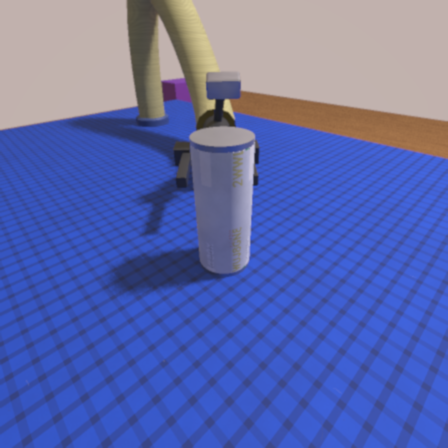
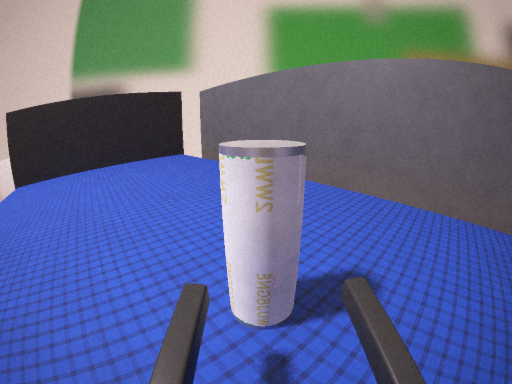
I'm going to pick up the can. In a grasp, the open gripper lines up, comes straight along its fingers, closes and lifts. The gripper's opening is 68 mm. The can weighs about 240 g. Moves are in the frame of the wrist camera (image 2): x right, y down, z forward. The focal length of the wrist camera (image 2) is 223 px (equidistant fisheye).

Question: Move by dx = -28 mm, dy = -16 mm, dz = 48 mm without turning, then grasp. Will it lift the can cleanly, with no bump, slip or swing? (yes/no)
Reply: no

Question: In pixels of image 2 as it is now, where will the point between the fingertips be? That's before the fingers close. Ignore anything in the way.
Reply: [230, 241]

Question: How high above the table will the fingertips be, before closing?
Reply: 68 mm

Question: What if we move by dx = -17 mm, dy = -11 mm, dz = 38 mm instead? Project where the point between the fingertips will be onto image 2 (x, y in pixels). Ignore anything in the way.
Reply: [245, 252]

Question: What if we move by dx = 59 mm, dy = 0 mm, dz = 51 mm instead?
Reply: [348, 258]

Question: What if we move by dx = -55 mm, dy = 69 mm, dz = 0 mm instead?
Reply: [186, 379]
